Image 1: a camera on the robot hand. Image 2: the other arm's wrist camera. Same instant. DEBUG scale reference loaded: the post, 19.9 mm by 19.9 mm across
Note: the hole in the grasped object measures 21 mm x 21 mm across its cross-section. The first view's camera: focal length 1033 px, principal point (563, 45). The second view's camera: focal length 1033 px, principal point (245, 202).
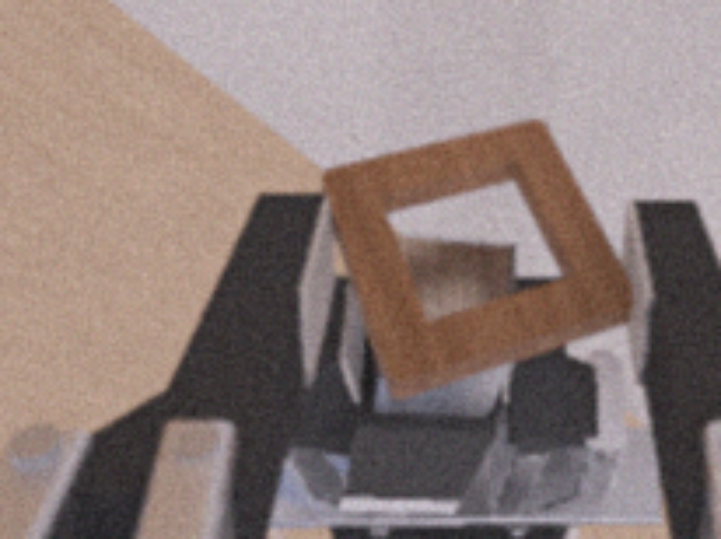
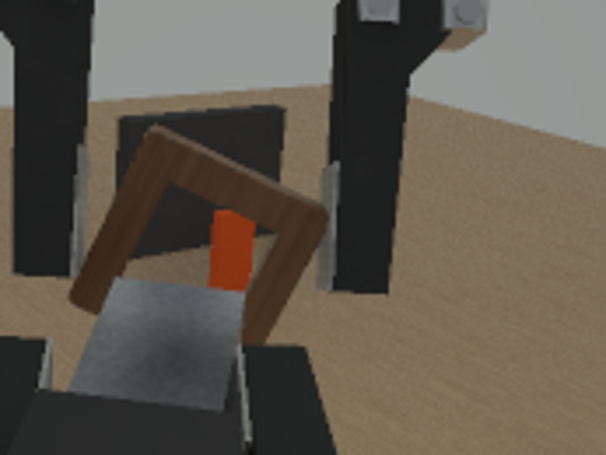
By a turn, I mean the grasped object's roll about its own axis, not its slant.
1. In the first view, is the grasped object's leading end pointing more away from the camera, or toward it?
away
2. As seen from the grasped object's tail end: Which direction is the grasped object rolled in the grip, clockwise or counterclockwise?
counterclockwise
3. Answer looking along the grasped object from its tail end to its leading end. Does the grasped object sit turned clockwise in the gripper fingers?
no
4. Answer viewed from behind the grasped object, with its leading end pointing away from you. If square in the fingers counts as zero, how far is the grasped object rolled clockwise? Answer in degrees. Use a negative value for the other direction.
-22
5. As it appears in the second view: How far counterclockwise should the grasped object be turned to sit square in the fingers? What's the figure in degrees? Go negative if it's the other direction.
22
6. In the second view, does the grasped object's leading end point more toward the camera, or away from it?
toward
